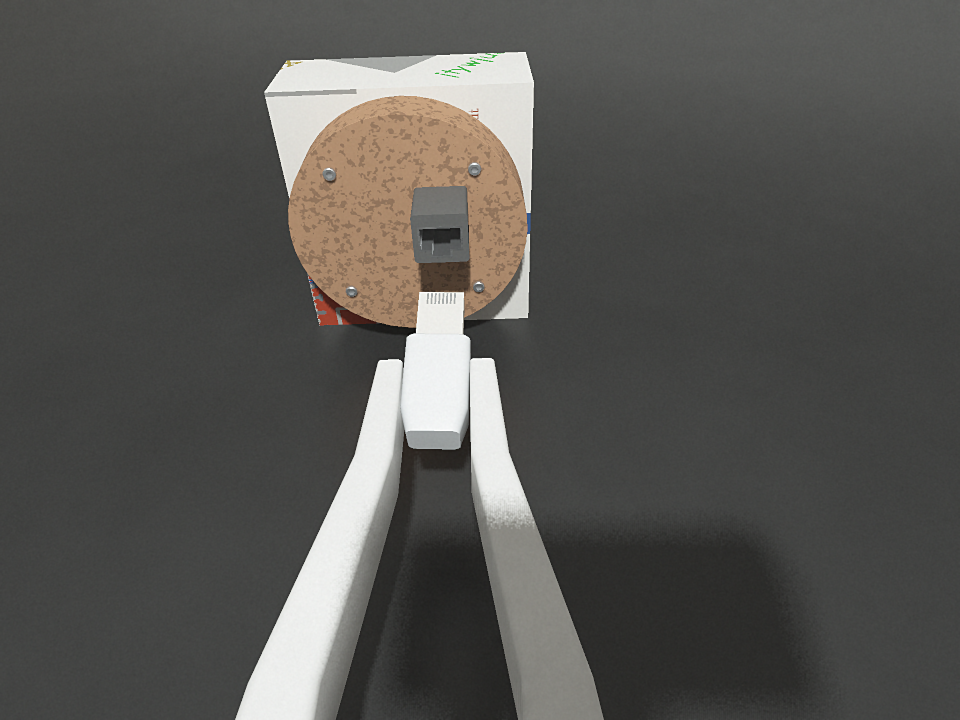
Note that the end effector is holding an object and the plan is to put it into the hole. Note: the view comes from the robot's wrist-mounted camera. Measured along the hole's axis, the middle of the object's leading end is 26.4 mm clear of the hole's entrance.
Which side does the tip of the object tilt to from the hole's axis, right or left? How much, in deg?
Right, 1 degree

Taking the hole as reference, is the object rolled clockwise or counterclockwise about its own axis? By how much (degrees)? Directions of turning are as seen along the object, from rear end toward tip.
Clockwise, 1 degree

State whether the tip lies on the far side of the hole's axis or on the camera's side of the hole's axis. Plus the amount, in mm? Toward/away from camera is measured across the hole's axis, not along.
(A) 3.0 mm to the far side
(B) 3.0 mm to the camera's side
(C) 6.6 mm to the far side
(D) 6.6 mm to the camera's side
A

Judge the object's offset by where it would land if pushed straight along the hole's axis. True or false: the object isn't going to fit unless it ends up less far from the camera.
True

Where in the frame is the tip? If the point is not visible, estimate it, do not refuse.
[442, 299]

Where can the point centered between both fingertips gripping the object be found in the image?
[437, 382]

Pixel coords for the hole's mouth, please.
[440, 239]

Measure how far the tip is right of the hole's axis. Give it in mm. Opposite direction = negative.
1.3

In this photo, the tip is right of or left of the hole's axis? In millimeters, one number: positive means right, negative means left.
1.3

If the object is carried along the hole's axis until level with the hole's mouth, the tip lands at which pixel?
[444, 248]

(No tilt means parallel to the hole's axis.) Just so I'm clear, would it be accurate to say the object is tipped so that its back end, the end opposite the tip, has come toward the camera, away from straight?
No

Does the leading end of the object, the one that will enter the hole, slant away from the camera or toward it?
toward
